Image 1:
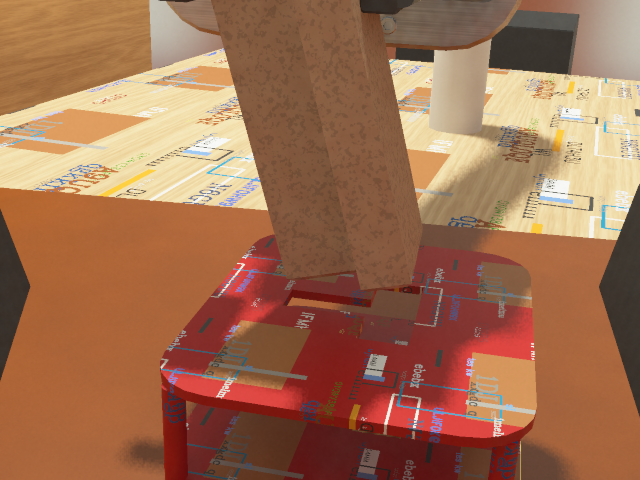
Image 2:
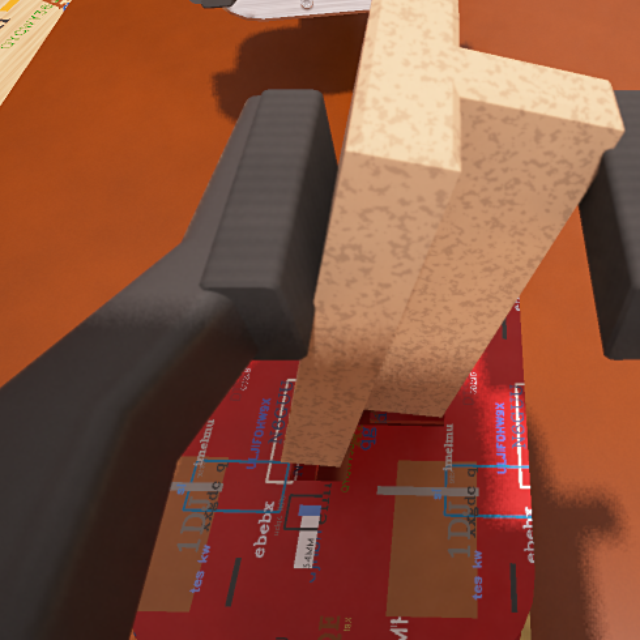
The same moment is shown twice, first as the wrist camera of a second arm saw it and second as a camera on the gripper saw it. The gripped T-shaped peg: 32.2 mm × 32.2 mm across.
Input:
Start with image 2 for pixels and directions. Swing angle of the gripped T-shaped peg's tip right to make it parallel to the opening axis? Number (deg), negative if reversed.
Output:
15
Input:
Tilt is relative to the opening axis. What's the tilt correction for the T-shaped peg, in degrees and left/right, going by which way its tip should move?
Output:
15° right
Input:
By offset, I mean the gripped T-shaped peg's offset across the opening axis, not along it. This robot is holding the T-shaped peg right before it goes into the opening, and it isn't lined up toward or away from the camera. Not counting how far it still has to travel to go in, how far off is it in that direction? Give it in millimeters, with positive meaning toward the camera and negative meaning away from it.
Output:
+1.0 mm
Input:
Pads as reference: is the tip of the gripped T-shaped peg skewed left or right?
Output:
Left
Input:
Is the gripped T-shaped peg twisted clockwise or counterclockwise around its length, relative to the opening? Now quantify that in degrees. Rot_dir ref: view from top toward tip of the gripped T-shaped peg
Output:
Counterclockwise, 1°
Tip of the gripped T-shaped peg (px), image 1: x=353, y=267
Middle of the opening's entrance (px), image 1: x=351, y=305
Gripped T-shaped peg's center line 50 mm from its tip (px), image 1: x=306, y=67
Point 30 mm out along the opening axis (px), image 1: x=357, y=191
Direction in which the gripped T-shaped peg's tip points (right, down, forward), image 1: [0.23, 0.91, 0.34]
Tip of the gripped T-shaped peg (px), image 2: x=369, y=391
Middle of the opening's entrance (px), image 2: x=374, y=403
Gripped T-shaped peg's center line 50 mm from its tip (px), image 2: x=420, y=264
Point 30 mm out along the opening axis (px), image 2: x=359, y=346
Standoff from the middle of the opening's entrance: 10.0 mm
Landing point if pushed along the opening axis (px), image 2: x=374, y=407
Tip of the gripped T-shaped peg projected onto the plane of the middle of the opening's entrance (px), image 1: x=351, y=303
